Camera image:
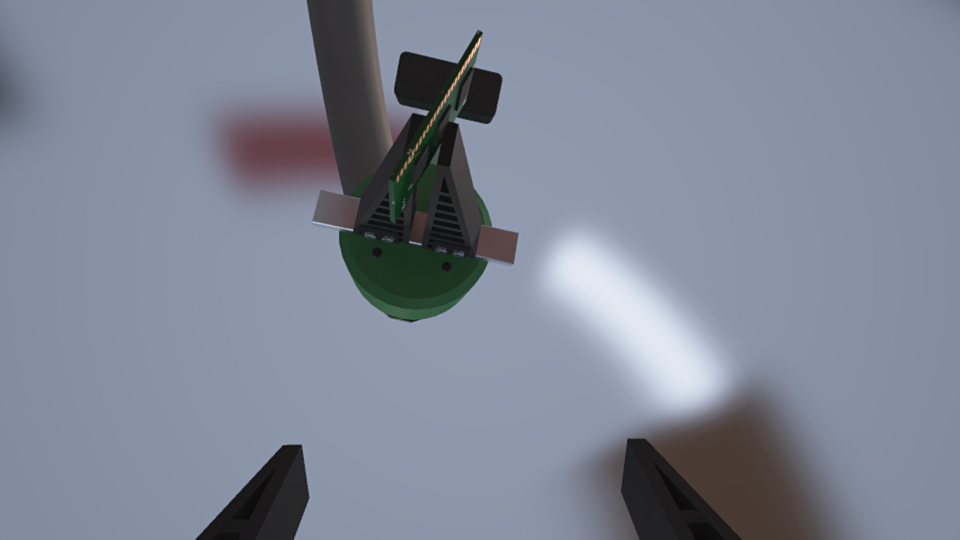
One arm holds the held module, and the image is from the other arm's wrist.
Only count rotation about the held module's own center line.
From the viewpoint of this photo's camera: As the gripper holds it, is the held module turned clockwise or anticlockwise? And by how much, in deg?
clockwise, 17°

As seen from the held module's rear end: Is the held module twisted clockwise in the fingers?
no

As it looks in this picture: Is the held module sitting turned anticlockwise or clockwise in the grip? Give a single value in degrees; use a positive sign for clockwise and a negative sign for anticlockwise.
17
